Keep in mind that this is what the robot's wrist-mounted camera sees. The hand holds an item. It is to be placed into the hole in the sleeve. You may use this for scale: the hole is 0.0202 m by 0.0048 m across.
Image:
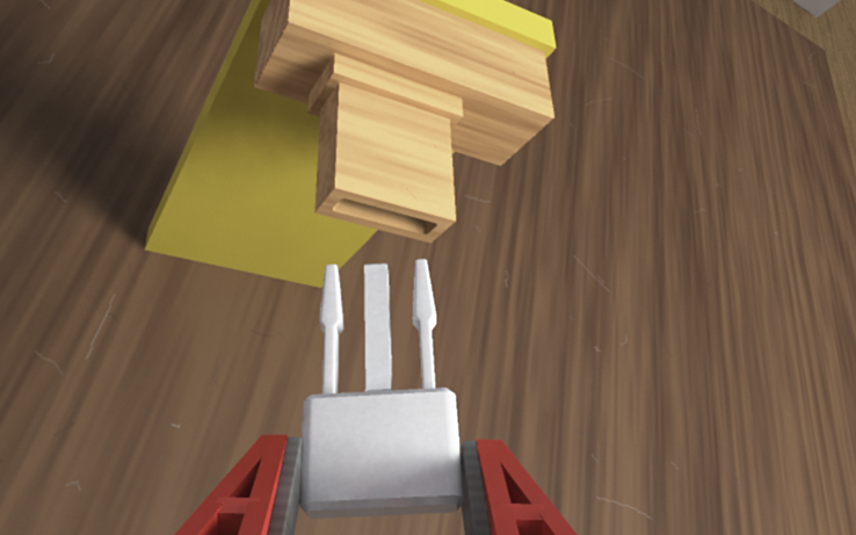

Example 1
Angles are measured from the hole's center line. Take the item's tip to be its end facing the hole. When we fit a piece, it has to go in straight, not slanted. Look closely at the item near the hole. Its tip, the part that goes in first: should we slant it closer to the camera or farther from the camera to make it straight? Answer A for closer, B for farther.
A
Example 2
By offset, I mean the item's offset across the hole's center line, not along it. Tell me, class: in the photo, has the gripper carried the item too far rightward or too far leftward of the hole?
It has carried it too far leftward.
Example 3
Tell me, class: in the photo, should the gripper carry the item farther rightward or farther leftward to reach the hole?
It should carry it farther rightward.
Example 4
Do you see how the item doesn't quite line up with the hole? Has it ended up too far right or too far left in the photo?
It's ended up too far left.
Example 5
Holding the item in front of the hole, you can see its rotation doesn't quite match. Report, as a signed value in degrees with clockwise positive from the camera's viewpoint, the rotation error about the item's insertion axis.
-31 degrees
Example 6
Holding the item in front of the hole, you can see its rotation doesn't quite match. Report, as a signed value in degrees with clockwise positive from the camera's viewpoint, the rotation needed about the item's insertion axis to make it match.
+31 degrees
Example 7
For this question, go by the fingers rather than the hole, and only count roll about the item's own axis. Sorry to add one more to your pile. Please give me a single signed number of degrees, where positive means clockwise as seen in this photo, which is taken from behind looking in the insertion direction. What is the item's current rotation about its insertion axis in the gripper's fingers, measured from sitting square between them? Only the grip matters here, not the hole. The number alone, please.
-5
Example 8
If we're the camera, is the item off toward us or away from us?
toward us
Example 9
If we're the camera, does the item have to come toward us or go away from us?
away from us
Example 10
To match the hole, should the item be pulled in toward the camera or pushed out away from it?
Pushed out
